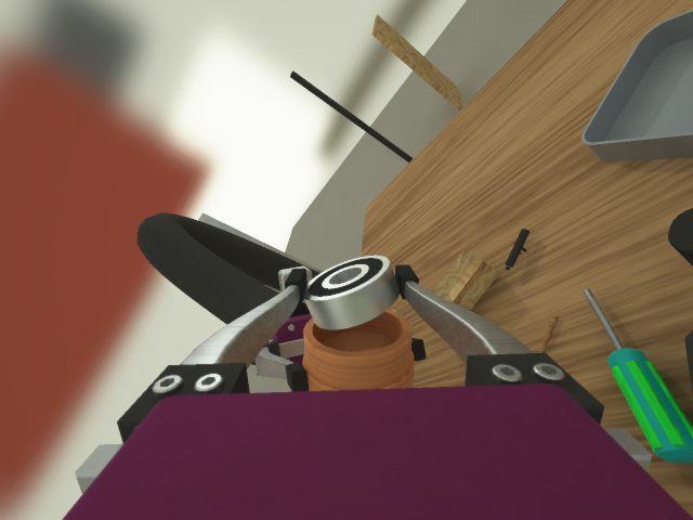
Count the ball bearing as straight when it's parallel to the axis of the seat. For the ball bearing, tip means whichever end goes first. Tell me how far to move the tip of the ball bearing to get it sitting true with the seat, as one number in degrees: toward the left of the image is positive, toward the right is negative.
19°

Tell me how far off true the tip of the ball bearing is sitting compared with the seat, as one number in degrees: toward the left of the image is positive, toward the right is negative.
-19°

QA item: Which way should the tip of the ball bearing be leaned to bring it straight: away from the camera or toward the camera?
The tip should be leaned 2° toward the camera.

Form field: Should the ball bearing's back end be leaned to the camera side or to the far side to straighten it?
The back end should be leaned 2° to the far side.
